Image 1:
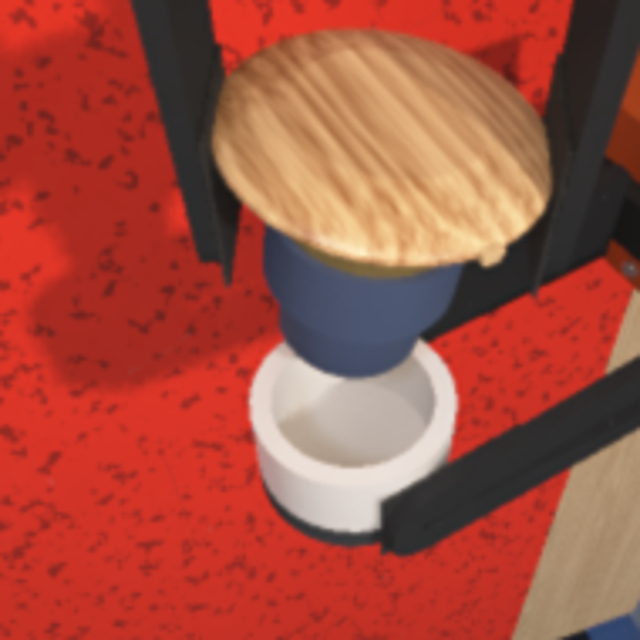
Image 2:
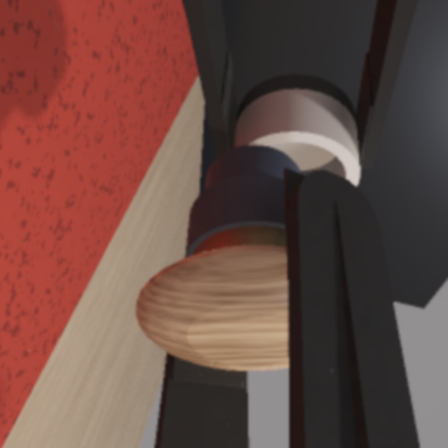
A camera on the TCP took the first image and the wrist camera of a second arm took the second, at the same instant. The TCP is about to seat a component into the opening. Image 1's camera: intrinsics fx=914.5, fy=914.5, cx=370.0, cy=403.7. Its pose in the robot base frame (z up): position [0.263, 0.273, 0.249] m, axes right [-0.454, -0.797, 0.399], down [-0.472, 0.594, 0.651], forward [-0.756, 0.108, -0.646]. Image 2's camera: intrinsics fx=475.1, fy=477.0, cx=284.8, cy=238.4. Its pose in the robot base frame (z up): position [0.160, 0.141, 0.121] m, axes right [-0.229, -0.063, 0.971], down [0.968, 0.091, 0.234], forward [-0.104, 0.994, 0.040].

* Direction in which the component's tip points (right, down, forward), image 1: [-0.15, 0.57, 0.81]
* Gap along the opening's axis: 6.5 mm
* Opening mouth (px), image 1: (353, 397)
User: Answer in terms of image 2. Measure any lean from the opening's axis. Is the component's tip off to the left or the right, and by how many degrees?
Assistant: The left, 4°
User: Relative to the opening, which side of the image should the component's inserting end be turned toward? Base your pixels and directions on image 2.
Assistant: Right
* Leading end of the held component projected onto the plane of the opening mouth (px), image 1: (348, 344)
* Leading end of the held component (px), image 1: (348, 324)
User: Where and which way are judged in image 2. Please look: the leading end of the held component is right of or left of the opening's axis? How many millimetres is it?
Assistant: Left, 12.8 mm
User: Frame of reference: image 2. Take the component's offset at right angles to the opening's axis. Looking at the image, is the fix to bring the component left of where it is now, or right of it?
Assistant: The fix is to bring it right.
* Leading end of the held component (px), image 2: (254, 179)
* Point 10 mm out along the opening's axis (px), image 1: (353, 367)
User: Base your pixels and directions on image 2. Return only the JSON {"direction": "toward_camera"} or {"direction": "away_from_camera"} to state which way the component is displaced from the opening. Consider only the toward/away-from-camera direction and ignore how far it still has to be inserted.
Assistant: {"direction": "toward_camera"}
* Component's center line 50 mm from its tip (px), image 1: (387, 128)
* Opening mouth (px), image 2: (294, 178)
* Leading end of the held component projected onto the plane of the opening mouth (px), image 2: (256, 163)
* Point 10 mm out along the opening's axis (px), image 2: (294, 202)
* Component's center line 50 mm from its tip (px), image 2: (256, 324)
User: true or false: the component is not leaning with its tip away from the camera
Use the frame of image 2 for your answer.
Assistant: false
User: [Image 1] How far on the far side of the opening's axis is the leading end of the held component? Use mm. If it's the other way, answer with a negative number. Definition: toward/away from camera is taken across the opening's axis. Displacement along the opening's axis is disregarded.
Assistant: 14.2
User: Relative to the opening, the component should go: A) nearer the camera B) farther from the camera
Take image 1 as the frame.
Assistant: A
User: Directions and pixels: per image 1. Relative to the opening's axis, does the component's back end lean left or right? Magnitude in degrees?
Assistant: Right, 8°
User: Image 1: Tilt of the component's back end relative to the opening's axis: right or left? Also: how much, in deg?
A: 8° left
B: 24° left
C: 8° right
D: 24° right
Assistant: C
